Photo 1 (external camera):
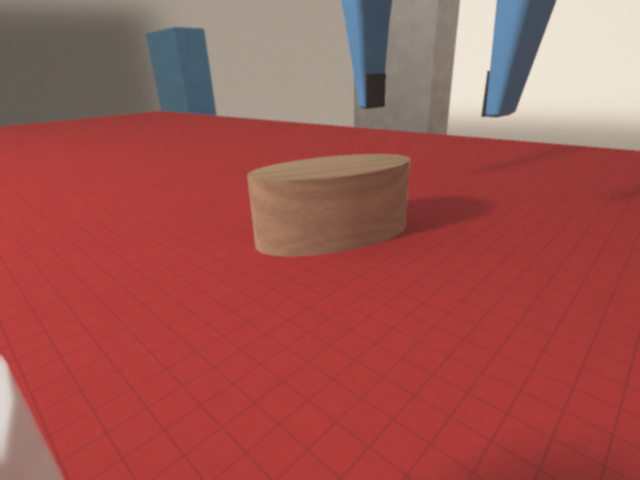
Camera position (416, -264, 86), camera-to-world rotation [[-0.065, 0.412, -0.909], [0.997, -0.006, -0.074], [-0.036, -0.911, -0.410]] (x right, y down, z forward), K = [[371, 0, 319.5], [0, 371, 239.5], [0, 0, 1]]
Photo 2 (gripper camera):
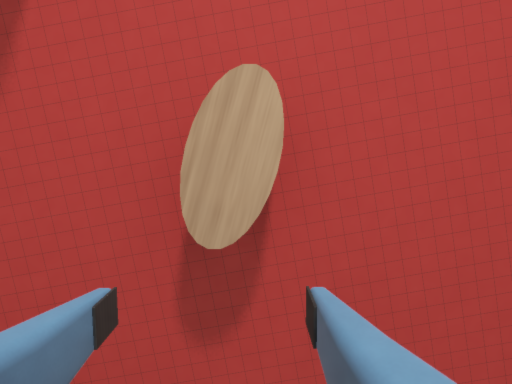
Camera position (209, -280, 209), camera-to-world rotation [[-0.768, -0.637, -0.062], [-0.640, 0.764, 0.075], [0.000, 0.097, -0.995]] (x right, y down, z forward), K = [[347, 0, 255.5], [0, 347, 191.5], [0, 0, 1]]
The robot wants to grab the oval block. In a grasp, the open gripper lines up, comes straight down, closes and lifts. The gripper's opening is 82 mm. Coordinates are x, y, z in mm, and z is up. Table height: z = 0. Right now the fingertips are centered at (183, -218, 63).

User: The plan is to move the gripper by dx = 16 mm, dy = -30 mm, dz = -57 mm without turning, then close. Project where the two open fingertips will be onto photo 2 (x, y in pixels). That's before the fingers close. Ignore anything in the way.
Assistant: (165, 210) and (304, 209)

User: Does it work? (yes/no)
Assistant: yes

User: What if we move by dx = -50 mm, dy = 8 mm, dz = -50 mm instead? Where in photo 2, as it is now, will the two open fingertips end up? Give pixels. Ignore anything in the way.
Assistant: (211, 331) and (349, 331)

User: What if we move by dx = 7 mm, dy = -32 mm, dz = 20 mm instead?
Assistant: (133, 252) and (353, 251)

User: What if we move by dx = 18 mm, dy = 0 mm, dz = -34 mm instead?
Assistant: (116, 257) and (270, 256)

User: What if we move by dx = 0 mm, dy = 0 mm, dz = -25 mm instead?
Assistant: (137, 284) and (298, 284)

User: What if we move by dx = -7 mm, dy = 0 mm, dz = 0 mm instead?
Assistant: (130, 315) and (317, 314)
